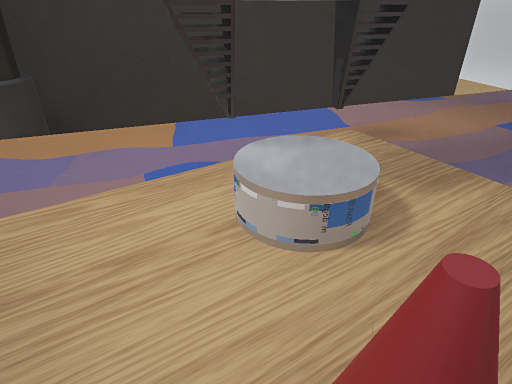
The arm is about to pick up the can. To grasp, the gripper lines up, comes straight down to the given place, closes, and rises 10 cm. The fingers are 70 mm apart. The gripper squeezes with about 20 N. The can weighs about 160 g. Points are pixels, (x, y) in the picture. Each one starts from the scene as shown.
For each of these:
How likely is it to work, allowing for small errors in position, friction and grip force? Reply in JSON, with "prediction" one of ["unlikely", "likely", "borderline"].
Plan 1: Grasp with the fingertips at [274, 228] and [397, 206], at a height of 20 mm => {"prediction": "unlikely"}
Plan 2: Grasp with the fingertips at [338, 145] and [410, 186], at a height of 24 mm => {"prediction": "unlikely"}
